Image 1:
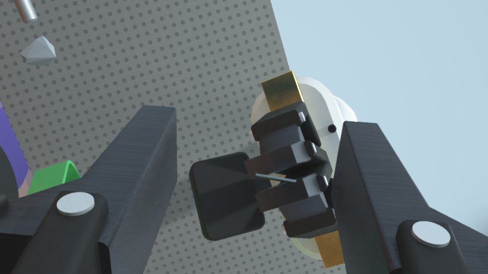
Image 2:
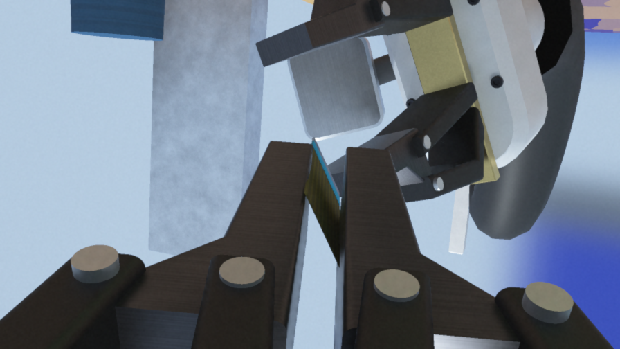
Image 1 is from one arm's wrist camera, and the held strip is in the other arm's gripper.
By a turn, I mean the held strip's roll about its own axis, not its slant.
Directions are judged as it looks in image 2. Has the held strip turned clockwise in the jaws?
No
